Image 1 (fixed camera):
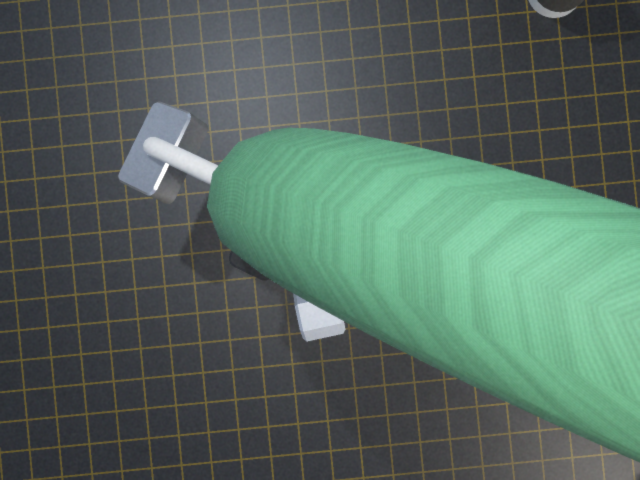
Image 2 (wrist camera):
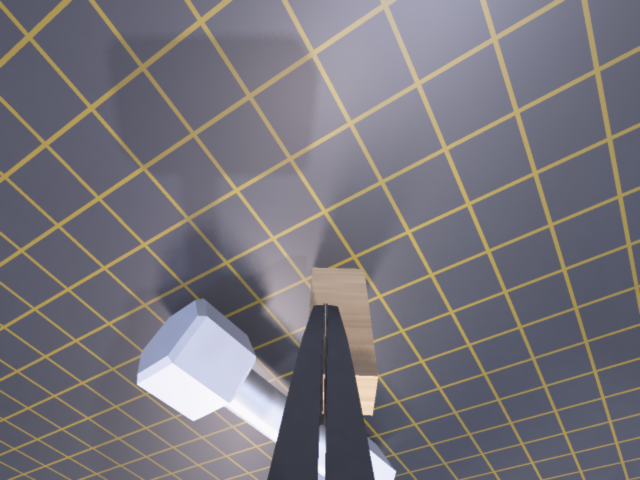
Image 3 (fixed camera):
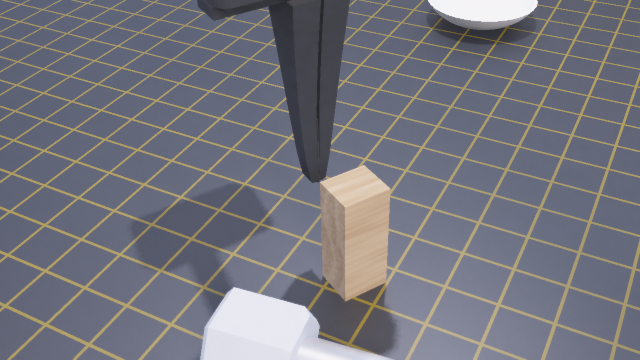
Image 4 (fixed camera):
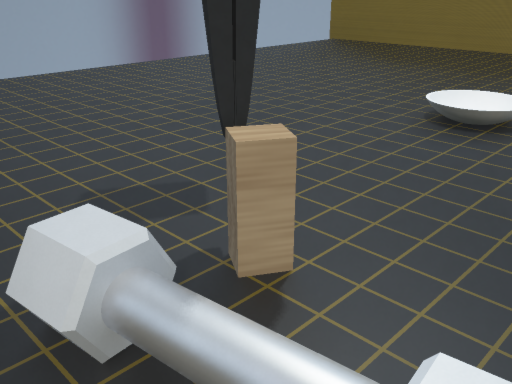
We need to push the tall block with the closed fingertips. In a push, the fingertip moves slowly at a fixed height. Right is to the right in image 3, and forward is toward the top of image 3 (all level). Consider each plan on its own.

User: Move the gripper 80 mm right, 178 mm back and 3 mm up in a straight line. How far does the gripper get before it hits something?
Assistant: About 15 mm

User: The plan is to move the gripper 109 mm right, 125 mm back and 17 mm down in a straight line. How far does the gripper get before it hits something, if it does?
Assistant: About 15 mm

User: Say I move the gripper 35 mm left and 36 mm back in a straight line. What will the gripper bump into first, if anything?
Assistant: Nothing
